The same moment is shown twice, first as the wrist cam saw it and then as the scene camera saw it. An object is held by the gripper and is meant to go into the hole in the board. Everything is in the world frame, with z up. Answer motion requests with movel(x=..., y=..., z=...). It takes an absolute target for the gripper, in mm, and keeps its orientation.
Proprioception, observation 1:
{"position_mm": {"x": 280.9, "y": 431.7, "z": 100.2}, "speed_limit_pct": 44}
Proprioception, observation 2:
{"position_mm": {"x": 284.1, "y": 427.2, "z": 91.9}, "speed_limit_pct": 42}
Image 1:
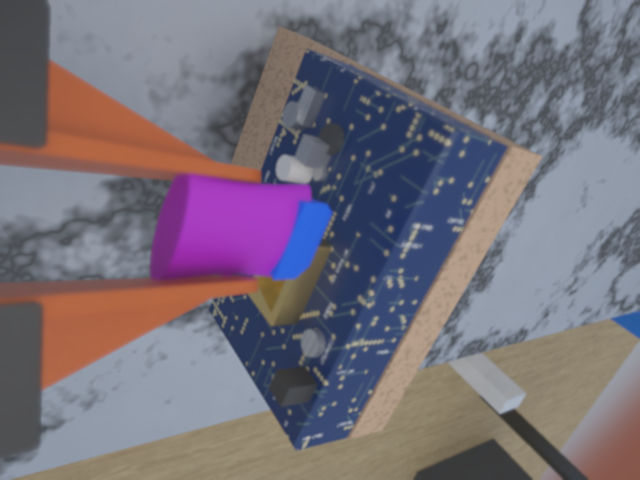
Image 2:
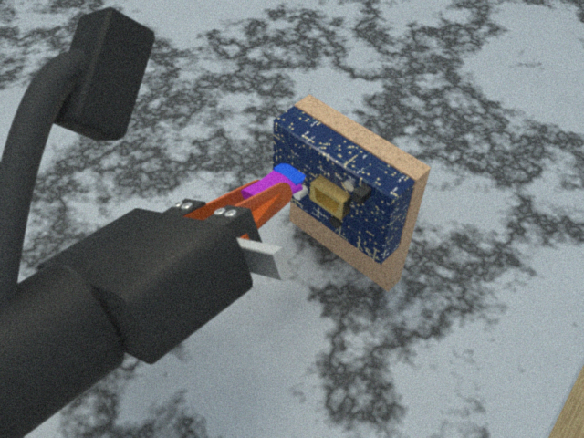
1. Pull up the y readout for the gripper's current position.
427.2
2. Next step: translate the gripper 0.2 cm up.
movel(x=284.1, y=427.2, z=93.9)
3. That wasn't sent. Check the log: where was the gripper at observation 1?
{"x": 280.9, "y": 431.7, "z": 100.2}
